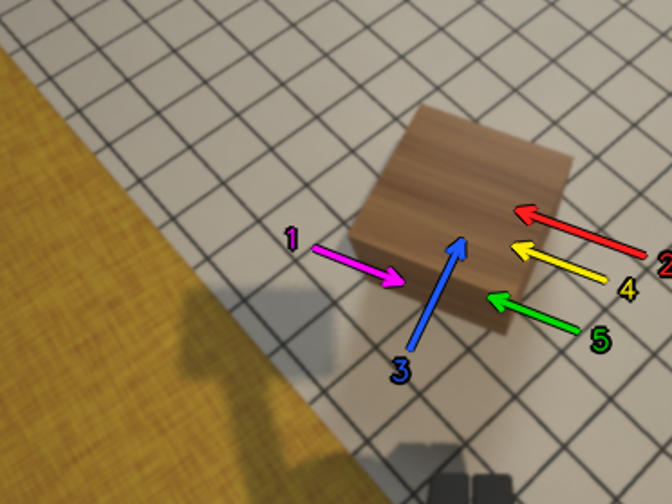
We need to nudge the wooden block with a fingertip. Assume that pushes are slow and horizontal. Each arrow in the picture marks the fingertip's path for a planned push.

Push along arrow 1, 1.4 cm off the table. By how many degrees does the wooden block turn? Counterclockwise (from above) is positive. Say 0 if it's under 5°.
28
